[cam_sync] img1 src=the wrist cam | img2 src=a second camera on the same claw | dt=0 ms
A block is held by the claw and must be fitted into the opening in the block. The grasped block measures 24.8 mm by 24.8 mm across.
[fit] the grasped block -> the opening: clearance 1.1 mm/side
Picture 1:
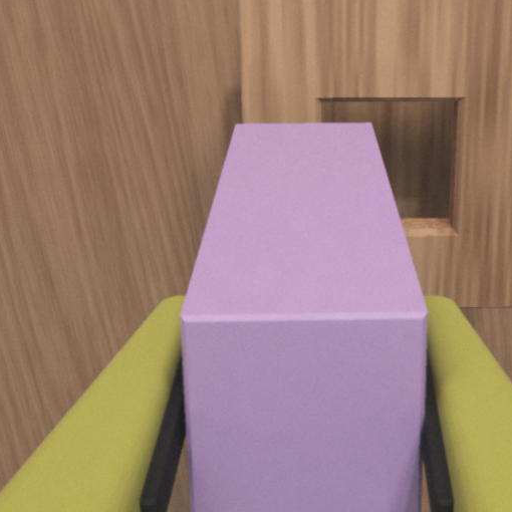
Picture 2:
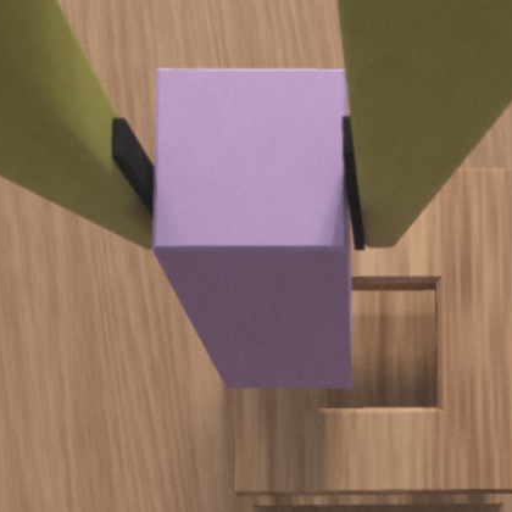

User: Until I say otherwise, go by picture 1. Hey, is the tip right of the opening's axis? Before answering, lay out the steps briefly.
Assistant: Tip at (304, 187), opening at (389, 168)
Gap along the axis ≈ 12.4 mm
Pushed straight in, it lands at (305, 166)
Its miss has a component of 83.1 px left
Scale that way ≈ 4.99 px/mm
Offset = 83.1 / 4.99 = 16.7 mm
So: no
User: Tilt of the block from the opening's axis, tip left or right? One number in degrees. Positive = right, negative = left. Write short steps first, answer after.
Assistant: Tip at (304, 187)
50 mm back along its center line: (304, 297)
If it were straight, that would be at (299, 308)
The difference has a component of 6.9 px right
At about 7.32 px/mm, that's 6.9 / 7.32 = 0.9 mm
Its back end leans asin(0.9 / 50) = 1° that way, so its tip points left
So: -1
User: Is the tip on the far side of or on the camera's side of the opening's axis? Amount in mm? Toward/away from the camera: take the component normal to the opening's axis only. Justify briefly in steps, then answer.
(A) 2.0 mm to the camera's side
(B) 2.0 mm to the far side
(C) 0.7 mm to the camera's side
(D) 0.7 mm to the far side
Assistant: Picture 1: tip at (304, 187), opening at (389, 168)
Picture 2: tip at (289, 328), opening at (373, 343)
Let g be the gap along the axis, d the offset away from picture 1's camera, and s the offset to the right in picture 1
s ≈ -16.6 mm
In picture 1 it looks -0.1 mm out along the axis: 0.32 g + 0.94 d + 0.13 s = -0.1
In picture 2 it looks 3.4 mm out along the axis: 0.22 g - 0.97 d + 0.08 s = 3.4
Solving: g = 12.5 mm, d = -2.0 mm
So: A
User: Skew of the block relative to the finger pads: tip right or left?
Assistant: left
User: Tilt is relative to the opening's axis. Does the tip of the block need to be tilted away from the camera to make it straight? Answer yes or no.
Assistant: no
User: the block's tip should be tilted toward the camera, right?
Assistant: yes
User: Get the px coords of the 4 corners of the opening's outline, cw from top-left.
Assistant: (321, 103), (459, 102), (453, 230), (321, 231)
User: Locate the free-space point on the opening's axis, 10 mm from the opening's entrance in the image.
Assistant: (392, 185)
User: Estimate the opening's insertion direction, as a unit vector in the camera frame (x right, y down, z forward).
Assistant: [-0.02, -0.32, 0.95]
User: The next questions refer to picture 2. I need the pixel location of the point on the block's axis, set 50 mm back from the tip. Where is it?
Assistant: (270, 242)
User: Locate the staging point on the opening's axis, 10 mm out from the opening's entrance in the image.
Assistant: (373, 332)
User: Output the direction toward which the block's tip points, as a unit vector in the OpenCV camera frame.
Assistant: [-0.03, 0.15, 0.99]
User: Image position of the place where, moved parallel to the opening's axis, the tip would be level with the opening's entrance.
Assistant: (294, 341)
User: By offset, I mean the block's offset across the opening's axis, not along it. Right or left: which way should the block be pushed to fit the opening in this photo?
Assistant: It should be pushed to the right.
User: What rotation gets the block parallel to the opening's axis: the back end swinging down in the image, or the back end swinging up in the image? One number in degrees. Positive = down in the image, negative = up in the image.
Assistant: 2
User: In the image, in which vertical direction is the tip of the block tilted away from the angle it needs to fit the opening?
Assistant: Down
